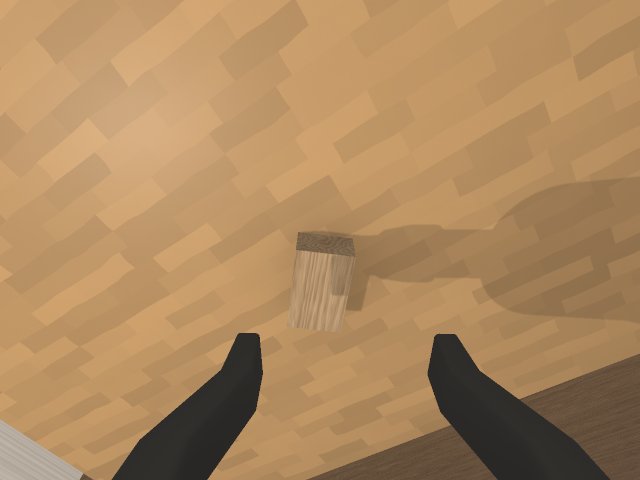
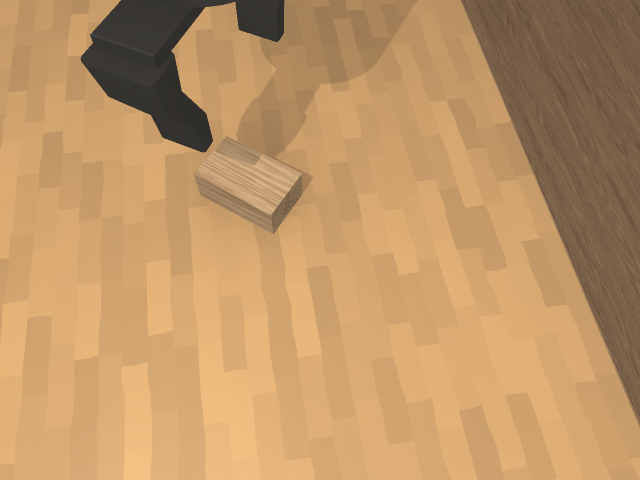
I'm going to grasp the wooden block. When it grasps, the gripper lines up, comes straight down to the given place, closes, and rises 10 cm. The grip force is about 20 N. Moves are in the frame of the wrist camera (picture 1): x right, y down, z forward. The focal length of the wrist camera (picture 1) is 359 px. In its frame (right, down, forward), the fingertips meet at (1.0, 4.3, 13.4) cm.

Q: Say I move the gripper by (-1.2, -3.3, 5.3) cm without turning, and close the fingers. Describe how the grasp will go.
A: It's held firmly, and lifts cleanly.

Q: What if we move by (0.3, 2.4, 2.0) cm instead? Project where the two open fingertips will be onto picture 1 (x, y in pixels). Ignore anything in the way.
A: (275, 396) and (422, 396)

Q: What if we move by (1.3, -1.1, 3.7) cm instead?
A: (302, 307) and (434, 308)

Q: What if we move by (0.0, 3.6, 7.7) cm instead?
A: (282, 373) and (390, 374)

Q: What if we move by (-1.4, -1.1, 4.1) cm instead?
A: (245, 306) and (375, 307)
